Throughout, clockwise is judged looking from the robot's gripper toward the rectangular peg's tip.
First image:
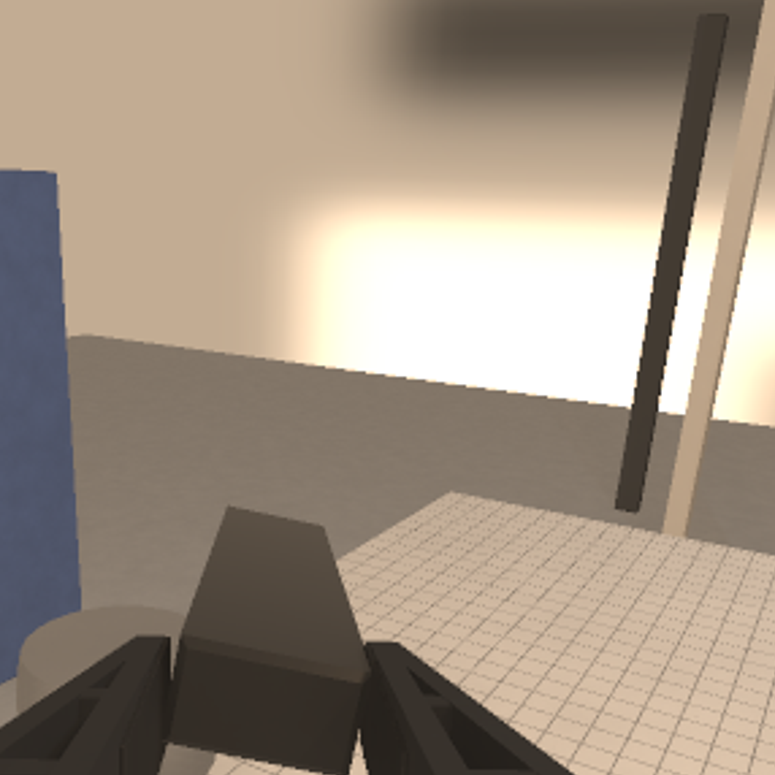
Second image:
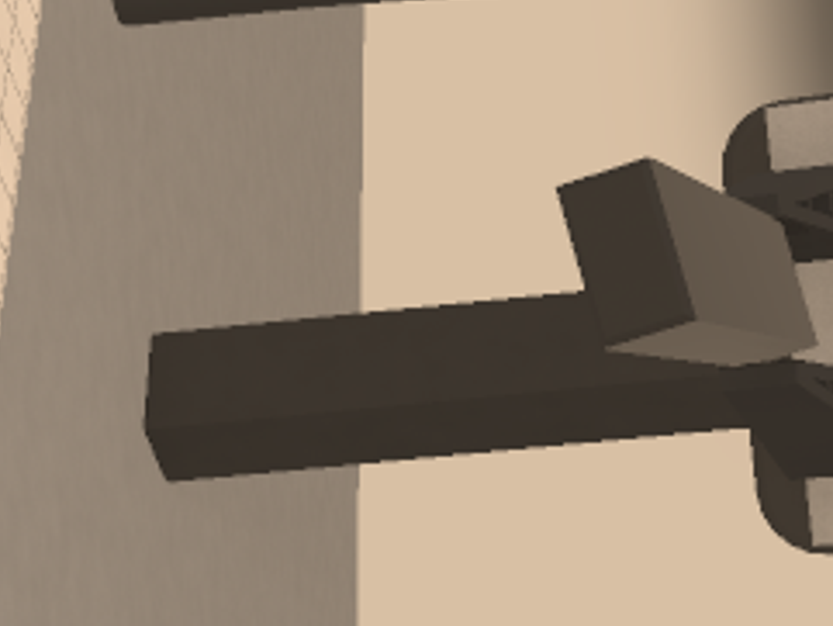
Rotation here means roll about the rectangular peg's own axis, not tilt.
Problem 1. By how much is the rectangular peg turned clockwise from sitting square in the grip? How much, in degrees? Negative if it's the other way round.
+11

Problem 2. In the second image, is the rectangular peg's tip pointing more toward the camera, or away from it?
Toward
